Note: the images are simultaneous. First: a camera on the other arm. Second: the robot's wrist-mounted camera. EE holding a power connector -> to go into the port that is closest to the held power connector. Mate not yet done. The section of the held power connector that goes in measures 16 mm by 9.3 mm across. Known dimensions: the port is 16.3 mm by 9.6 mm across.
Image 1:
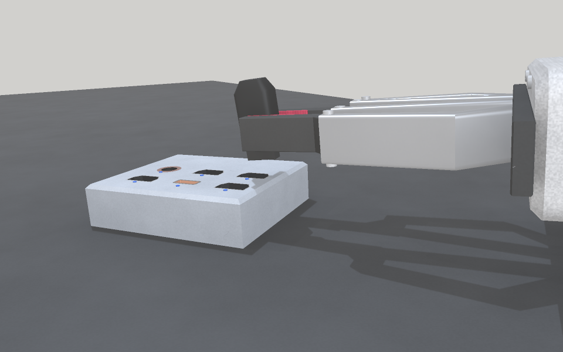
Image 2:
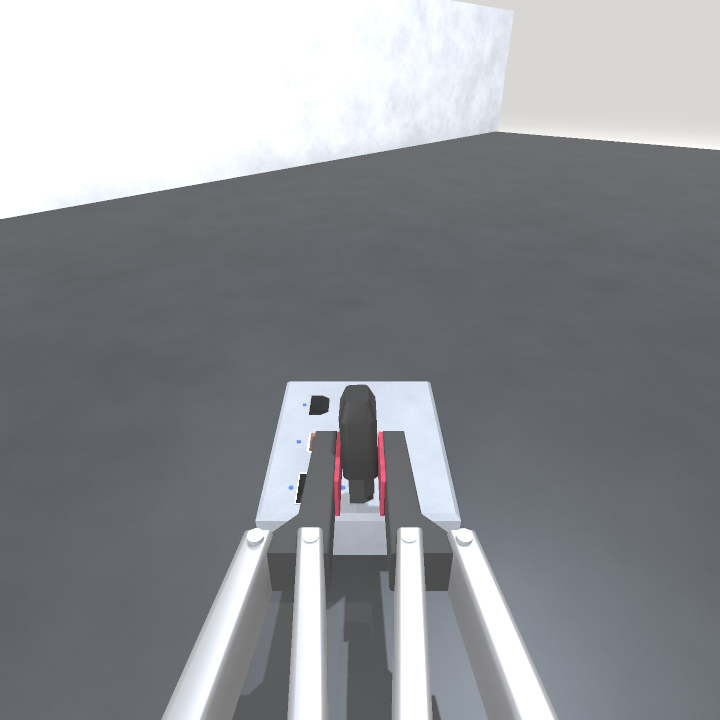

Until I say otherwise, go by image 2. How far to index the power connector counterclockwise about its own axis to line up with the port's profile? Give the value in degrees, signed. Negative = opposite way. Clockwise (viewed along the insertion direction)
0.0
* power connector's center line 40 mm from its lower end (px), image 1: (252, 80)
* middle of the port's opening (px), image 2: (361, 487)
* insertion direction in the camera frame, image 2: [0.00, 0.85, 0.53]
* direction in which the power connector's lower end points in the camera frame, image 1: [0.15, 0.96, 0.25]
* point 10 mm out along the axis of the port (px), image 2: (361, 470)
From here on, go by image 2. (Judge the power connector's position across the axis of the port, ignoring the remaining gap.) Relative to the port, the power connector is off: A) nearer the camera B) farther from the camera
A
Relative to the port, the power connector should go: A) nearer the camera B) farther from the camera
B
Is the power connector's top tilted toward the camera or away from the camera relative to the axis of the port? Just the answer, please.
away
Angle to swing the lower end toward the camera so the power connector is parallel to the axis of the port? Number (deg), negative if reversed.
-5.5
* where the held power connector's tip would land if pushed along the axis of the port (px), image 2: (362, 501)
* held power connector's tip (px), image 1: (265, 157)
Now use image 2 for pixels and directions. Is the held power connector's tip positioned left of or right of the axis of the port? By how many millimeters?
0 mm
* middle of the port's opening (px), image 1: (254, 175)
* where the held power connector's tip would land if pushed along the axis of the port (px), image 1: (266, 176)
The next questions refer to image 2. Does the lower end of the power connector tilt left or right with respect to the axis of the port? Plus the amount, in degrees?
right, 2.7°
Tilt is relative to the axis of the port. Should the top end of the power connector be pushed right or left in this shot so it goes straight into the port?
Right.
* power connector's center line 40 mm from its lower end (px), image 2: (356, 394)
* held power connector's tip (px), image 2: (362, 484)
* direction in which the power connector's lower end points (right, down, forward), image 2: [0.05, 0.90, 0.44]
